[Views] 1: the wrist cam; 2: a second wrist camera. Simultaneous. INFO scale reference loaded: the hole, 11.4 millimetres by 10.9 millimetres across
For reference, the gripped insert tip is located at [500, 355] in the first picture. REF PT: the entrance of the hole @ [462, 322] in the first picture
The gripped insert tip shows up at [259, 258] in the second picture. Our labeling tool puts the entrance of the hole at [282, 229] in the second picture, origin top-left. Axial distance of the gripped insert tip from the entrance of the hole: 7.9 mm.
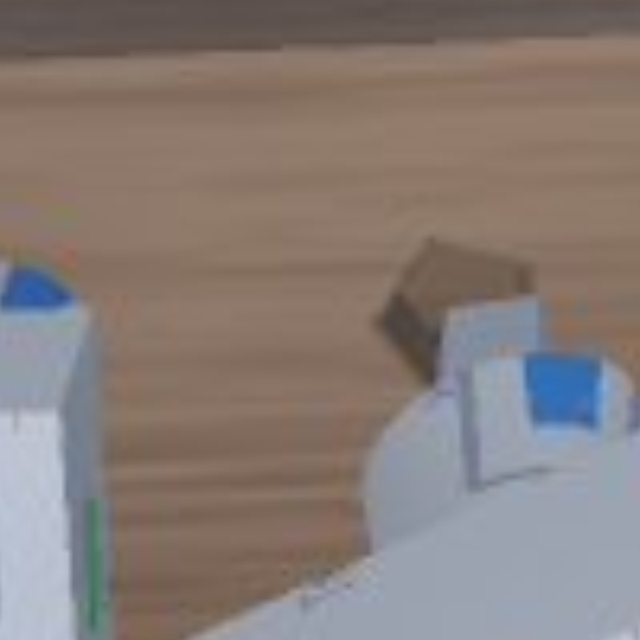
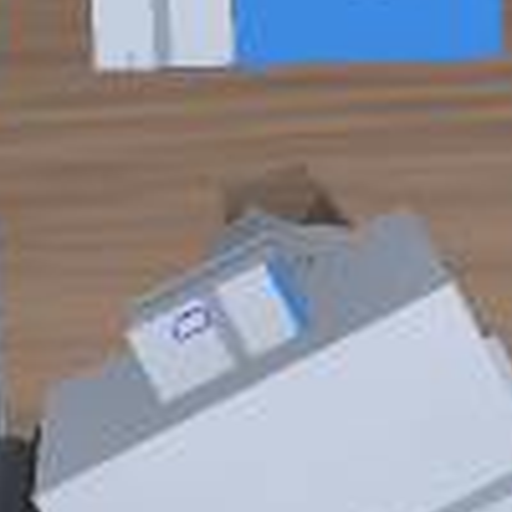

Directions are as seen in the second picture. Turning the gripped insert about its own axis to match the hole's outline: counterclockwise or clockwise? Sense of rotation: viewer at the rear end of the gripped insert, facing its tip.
Clockwise
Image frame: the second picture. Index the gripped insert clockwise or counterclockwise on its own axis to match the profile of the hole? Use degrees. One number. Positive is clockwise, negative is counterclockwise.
25
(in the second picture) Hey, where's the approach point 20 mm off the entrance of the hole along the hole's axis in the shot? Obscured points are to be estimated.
[291, 306]
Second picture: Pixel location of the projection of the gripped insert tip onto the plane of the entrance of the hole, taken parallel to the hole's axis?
[257, 229]
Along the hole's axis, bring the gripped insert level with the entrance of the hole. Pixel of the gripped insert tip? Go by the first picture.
[494, 322]
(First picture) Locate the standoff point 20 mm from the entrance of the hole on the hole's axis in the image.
[474, 411]
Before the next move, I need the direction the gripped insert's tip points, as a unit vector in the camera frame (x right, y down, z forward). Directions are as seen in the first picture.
[0.02, -0.32, 0.95]
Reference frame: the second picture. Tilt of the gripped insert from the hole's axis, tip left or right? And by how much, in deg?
2° left
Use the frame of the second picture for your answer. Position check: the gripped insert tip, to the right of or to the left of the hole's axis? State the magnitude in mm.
2 mm left
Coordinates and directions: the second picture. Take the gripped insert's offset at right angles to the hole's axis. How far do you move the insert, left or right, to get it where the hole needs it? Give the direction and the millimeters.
2 mm right
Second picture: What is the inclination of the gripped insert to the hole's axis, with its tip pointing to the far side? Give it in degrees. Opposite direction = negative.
5
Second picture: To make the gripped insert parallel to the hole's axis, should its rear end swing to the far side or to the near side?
Far side
